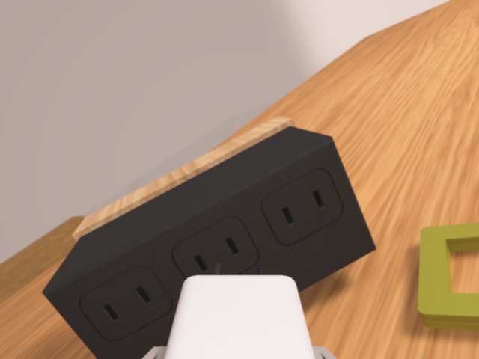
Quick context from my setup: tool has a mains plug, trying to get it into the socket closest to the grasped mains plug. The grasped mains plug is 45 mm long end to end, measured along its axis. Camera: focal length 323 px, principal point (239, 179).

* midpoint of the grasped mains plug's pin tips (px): (239, 271)
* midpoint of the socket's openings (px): (216, 255)
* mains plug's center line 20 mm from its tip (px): (239, 319)
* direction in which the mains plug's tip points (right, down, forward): [0.00, -0.33, 0.94]
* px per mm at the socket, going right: 2.8
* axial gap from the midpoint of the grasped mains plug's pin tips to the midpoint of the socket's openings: 17.6 mm
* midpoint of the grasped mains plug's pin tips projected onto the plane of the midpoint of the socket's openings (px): (230, 245)

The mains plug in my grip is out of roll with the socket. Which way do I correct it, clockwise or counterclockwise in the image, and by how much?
Counterclockwise, by 26°.

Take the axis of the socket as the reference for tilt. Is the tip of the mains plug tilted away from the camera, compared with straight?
No

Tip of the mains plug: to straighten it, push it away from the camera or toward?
Away

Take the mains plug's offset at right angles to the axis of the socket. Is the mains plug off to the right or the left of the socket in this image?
The right

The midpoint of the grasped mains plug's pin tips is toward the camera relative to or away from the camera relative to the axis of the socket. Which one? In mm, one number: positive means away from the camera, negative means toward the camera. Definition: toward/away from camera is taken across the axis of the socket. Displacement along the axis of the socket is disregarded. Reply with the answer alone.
-1.9

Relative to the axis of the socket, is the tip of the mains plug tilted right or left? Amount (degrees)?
right, 11°

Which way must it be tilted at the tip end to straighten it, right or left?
left
